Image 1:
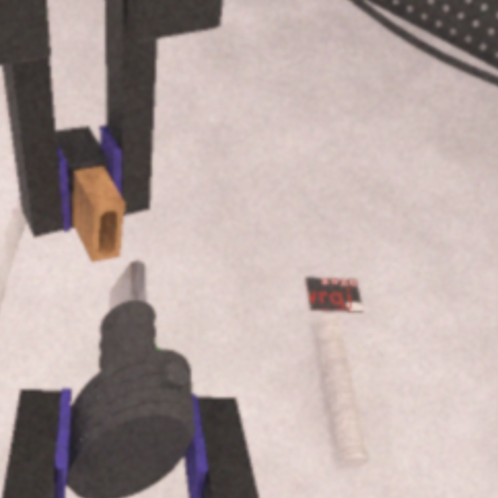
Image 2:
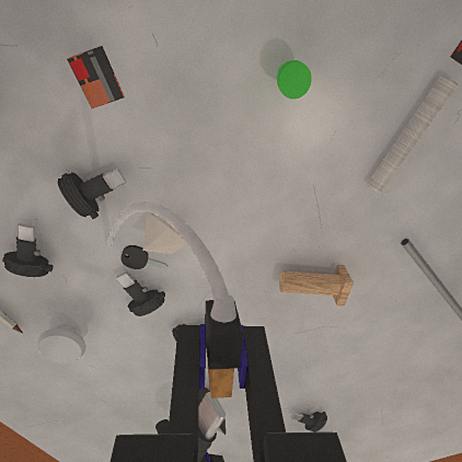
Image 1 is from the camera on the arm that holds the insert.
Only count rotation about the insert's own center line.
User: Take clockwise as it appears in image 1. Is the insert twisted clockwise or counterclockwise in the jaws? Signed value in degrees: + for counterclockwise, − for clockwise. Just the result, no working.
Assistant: -23
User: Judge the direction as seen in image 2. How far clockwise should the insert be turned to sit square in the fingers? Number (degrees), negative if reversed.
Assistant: 23
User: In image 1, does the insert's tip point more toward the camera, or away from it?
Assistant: away
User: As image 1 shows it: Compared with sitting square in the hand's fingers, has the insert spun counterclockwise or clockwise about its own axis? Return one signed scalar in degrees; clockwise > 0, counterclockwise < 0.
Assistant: 23
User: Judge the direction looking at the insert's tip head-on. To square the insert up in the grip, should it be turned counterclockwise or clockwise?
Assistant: clockwise
